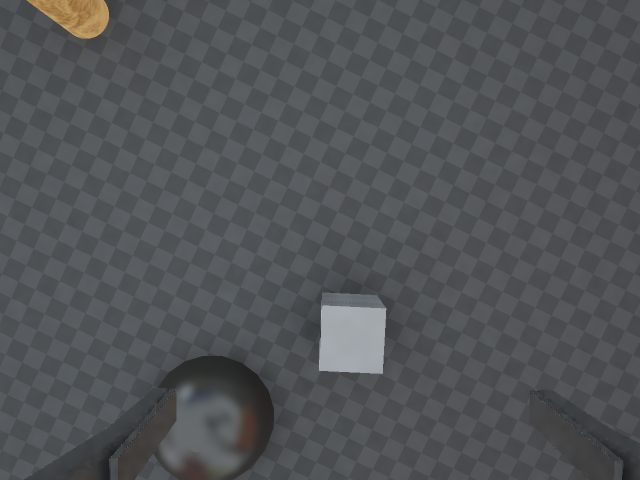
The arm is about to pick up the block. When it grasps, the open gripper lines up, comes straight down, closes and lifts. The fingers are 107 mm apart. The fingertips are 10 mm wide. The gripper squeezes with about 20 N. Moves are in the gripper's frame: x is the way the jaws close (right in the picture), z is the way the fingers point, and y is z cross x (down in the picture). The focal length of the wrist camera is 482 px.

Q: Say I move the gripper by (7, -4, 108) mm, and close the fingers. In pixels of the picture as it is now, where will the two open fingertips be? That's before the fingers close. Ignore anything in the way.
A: (251, 316) and (454, 317)

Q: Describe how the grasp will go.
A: It's held firmly, and lifts cleanly.

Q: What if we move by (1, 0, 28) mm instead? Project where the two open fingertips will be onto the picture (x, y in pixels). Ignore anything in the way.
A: (203, 374) and (499, 375)
